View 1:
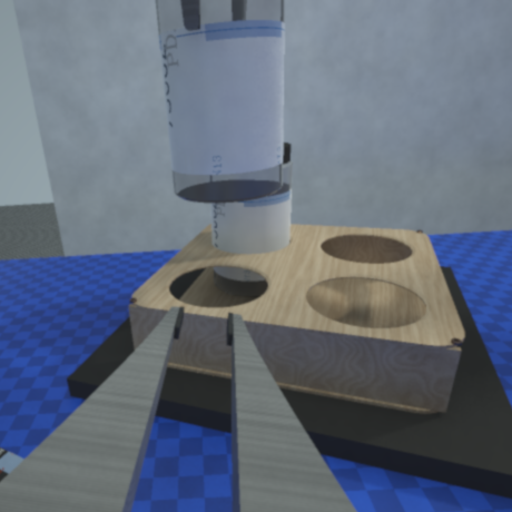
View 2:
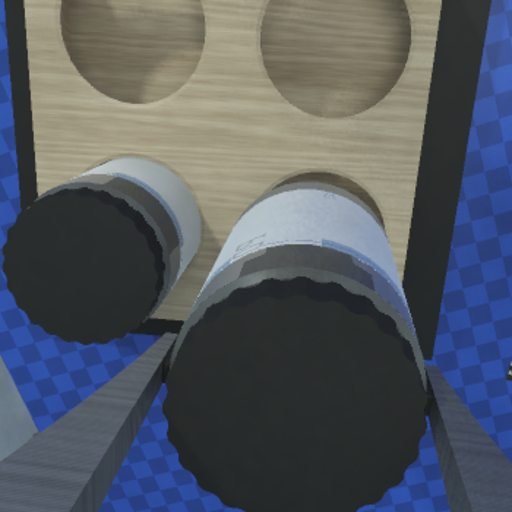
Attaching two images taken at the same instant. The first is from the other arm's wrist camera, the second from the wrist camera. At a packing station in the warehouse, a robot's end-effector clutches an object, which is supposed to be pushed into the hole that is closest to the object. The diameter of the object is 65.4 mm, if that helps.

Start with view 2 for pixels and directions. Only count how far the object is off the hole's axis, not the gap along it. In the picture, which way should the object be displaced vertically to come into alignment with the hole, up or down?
Down

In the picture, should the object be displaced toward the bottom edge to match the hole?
Yes

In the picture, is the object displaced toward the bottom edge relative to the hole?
No

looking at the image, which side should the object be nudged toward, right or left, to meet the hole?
right
